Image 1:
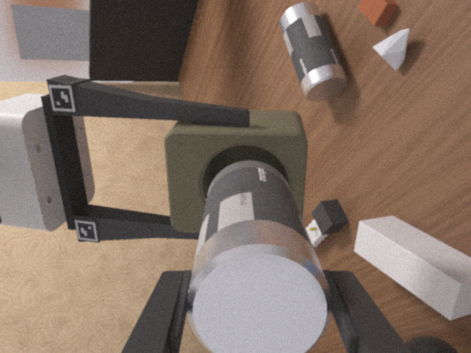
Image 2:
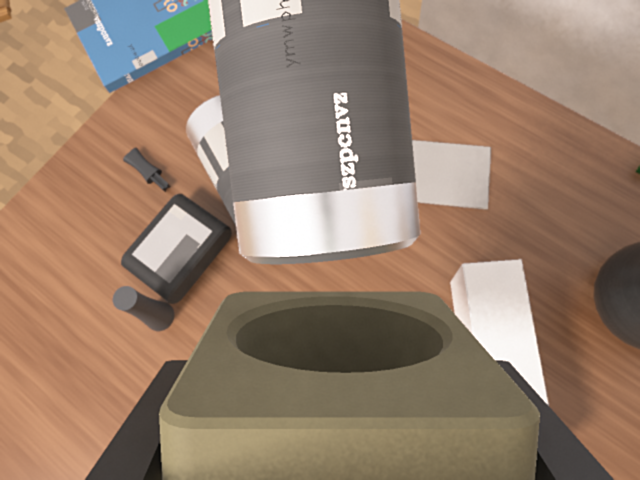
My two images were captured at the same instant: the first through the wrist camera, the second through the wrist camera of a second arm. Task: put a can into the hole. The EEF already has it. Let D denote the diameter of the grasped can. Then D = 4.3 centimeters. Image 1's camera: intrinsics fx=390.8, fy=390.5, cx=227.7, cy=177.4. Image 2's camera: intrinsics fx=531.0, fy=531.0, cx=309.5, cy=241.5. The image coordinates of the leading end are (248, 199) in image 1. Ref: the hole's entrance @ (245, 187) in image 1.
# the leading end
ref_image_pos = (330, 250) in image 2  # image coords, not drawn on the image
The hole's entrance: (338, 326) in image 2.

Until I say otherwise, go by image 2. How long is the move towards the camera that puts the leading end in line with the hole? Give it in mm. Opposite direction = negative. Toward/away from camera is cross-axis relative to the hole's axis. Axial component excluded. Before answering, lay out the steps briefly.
Image 2: leading end at (330, 250), hole at (338, 326)
Image 1: leading end at (248, 199), hole at (245, 187)
Let g be the gap along the axis, d the offset away from image 2's camera, and s the offset to the right in image 2
s ≈ -2.1 mm
In image 2 it looks 18.1 mm out along the axis: 0.95 g + 0.33 d = 18.1
In image 1 it looks 2.7 mm across the axis (right is positive): 1.0 d + 0.07 s = 2.7
Solving: g = 18.1 mm, d = 2.8 mm
Answer: 2.8
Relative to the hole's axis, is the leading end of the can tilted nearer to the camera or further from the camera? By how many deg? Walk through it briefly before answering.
If it were straight, the can would be seen about 79° from end-on
It's seen about 84° from end-on
Its rear end leans 84 - 79 = 5° further from the camera, so its leading end points nearer to the camera
Answer: nearer, 5°
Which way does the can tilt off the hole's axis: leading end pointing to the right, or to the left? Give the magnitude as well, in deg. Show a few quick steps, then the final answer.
Leading end at (330, 250)
50 mm back along its center line: (307, 36)
If it were straight, that would be at (331, 30)
The difference has a component of 24.9 px to the left
At about 4.4 px/mm, that's 24.9 / 4.4 = 5.7 mm
Its rear end leans asin(5.7 / 50) = 7° that way, so its leading end points to the right
Answer: right, 7°
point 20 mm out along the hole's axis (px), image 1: (242, 204)
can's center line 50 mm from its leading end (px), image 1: (253, 244)
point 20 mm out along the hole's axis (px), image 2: (339, 244)
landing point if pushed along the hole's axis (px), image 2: (329, 322)
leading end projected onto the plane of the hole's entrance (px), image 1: (250, 184)
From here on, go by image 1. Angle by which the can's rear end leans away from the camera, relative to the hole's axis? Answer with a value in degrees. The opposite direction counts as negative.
-7
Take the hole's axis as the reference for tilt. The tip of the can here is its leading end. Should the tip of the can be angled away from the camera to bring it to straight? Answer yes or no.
no
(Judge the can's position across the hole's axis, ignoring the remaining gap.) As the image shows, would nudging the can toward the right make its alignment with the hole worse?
Yes
